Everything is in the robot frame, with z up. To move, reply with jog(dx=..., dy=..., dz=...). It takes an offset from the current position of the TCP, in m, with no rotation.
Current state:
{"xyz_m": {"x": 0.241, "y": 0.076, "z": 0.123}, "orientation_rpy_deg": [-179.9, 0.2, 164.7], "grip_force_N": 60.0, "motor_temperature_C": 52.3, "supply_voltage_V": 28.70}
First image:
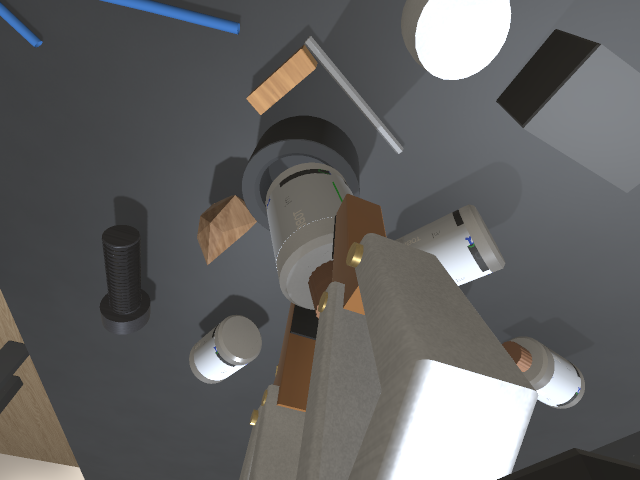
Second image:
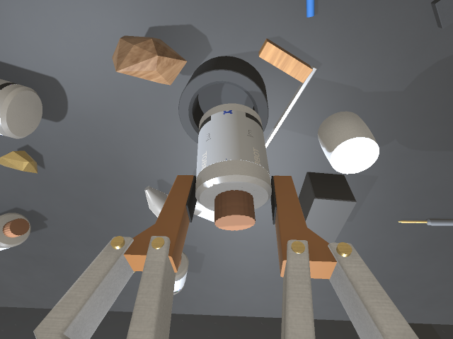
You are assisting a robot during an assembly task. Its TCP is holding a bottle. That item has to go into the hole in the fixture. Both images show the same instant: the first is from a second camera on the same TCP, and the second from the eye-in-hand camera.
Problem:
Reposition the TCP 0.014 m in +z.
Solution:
jog(dx=0.000, dy=0.000, dz=0.014)

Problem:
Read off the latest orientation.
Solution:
[-179.9, 0.2, 164.7]
